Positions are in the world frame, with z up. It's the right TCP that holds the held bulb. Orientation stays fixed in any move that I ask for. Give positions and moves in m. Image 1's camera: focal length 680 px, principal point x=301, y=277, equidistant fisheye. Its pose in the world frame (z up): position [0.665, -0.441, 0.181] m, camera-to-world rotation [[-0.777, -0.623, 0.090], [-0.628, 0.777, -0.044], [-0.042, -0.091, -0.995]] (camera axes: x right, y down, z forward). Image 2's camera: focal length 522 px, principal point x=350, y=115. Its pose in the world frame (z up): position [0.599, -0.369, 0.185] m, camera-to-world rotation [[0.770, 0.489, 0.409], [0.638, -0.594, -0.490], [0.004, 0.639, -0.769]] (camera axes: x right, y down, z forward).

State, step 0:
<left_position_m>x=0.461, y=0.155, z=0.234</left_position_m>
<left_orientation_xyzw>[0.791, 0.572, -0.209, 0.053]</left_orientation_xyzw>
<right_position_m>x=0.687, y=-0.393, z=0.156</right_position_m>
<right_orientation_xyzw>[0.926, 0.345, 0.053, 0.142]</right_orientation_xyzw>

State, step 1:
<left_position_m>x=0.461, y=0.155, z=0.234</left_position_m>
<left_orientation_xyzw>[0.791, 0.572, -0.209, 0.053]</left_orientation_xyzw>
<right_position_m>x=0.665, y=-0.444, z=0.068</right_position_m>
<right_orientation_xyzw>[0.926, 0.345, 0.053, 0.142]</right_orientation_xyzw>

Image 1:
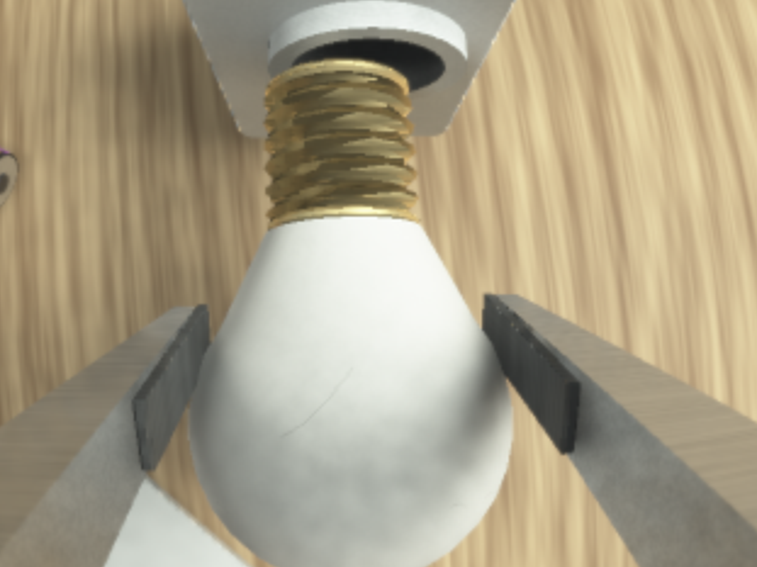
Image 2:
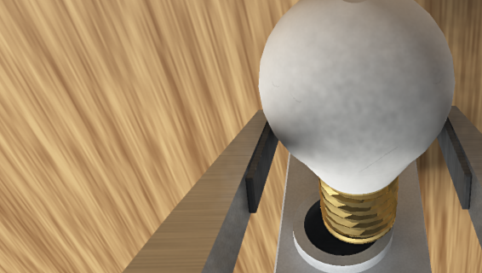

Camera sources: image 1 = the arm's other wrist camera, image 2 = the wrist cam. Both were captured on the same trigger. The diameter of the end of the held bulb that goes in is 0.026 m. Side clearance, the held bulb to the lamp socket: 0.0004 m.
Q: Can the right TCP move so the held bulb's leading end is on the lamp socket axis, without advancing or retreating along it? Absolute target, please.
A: x=0.661, y=-0.447, z=0.070
